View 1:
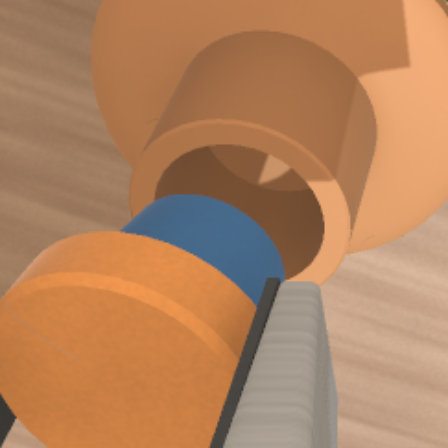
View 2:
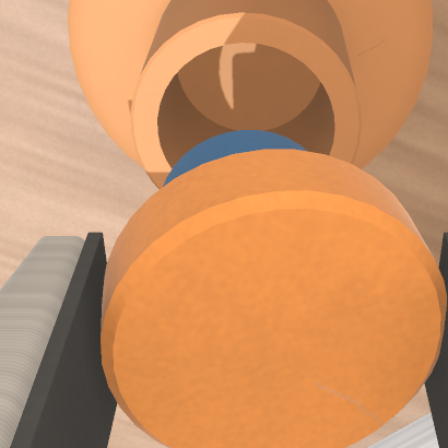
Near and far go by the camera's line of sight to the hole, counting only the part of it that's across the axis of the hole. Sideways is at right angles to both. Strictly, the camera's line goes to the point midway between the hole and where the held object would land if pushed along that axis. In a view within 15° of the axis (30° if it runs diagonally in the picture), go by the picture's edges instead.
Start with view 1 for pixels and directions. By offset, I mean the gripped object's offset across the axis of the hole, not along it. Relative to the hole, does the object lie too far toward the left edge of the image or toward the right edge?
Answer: It lies too far toward the left edge.
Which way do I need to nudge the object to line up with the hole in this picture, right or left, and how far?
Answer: Right, 1.5 mm
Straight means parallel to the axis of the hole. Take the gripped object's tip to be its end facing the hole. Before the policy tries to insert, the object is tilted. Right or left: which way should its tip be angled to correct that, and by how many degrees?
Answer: Left, 7.6 degrees
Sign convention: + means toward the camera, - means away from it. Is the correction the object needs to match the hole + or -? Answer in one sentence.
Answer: The correction is -.
